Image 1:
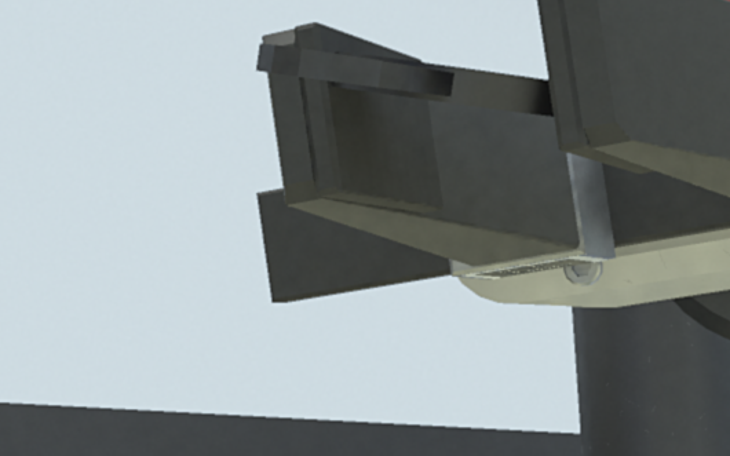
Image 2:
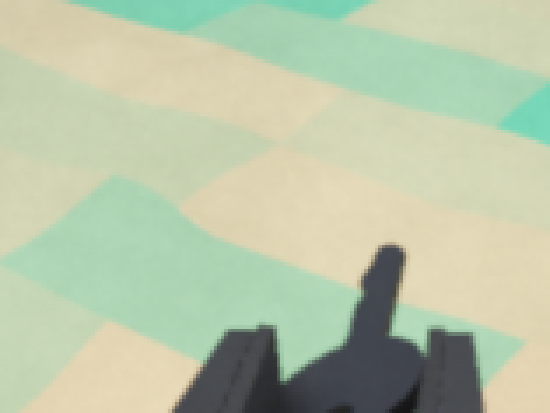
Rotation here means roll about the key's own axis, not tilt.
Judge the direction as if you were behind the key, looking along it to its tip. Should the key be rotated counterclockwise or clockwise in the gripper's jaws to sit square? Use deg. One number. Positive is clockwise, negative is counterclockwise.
19

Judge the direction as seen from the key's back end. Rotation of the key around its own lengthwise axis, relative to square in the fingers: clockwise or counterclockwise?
counterclockwise

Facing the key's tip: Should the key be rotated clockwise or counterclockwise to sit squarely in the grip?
counterclockwise
